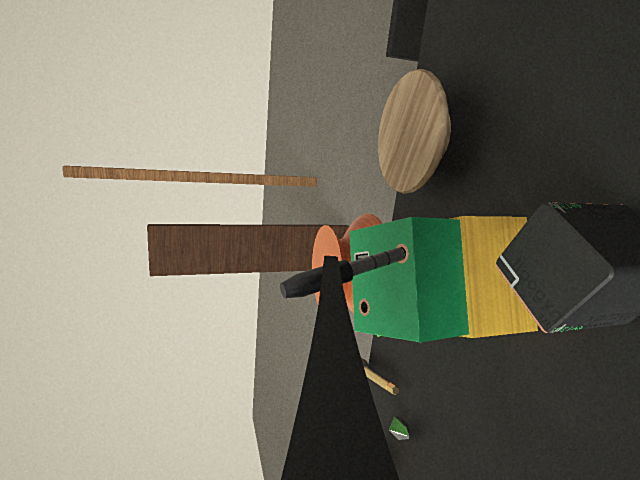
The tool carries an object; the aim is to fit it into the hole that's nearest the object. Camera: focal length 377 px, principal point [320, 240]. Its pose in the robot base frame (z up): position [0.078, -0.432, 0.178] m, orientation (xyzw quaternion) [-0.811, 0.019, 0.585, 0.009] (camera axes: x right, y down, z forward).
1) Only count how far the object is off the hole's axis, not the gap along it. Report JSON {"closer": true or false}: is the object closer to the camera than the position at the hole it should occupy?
{"closer": true}

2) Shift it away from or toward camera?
Away

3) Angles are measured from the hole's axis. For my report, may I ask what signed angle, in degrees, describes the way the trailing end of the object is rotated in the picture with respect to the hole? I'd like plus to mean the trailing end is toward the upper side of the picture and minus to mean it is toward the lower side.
-14°

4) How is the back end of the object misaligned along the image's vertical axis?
Tilted down

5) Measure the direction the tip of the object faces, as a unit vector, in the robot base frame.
[-0.11, 0.23, -0.97]
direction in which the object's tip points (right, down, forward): [0.88, -0.23, 0.42]
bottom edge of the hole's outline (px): [401, 260]
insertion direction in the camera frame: [0.87, 0.01, 0.50]
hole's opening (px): [401, 253]

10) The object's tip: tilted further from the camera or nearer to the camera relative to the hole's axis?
nearer

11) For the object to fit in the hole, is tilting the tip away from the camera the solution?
Yes
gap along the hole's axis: 9.2 mm
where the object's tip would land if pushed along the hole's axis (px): [416, 253]

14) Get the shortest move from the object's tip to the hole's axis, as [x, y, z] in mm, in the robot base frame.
[-10.1, 0.0, 2.1]
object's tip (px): [401, 253]
